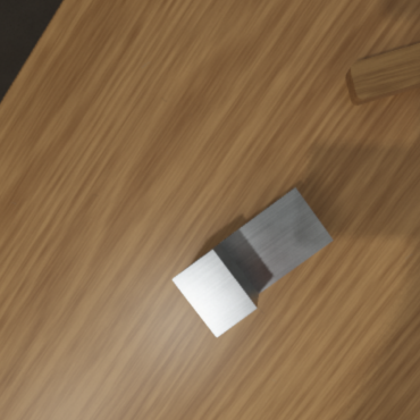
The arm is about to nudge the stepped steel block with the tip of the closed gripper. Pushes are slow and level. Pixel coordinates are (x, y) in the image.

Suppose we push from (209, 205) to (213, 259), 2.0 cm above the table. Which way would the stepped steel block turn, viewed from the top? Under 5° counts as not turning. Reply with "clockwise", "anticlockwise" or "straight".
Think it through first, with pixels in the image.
In the image, it goes mostly down.
The center of mass is at (242, 267).
The push's line passes left of the center of mass.
Pushing down, left of the center of mass, turns it counterclockwise.
Answer: anticlockwise
